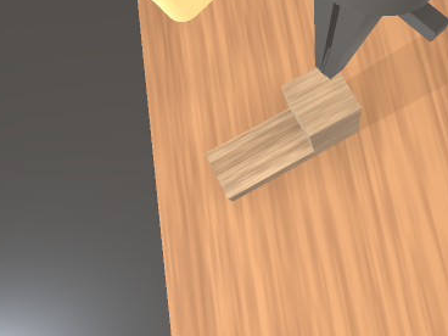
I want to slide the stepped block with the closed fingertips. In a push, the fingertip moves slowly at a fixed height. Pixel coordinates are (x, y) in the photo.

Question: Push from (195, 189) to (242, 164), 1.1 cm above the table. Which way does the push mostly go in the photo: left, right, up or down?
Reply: right

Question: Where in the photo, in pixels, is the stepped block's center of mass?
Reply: (302, 125)

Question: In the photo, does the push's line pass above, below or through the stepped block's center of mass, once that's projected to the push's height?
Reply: Through it

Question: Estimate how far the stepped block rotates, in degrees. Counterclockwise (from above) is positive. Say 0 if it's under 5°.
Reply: 0
